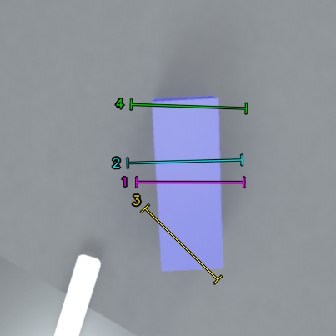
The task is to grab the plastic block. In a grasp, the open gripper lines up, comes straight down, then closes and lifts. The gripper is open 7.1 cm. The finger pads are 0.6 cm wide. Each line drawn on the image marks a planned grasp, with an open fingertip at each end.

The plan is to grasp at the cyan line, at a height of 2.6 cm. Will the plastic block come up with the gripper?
Yes.
